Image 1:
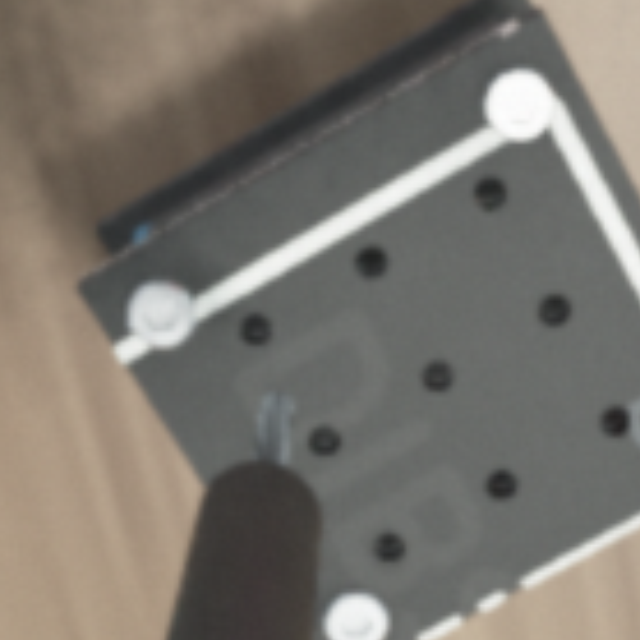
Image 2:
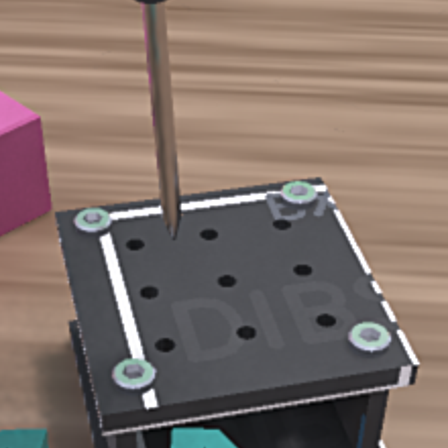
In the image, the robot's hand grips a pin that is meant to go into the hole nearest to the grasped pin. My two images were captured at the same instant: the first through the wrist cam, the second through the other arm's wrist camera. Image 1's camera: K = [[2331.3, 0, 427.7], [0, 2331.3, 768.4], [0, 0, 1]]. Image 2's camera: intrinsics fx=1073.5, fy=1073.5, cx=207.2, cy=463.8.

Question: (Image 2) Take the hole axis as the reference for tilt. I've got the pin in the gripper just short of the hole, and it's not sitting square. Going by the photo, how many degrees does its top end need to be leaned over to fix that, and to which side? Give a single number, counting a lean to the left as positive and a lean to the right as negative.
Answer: -3°
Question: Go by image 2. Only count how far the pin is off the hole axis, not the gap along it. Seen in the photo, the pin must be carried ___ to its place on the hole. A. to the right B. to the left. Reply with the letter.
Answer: B
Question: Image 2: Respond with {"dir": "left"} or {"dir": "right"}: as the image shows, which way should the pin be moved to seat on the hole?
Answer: {"dir": "left"}
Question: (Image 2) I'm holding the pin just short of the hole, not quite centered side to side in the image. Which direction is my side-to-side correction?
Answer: Leftward.
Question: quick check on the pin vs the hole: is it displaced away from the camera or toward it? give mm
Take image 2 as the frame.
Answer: away from the camera, 1.6 mm
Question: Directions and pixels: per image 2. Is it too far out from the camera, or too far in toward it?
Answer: Too far out from the camera, 1.6 mm.
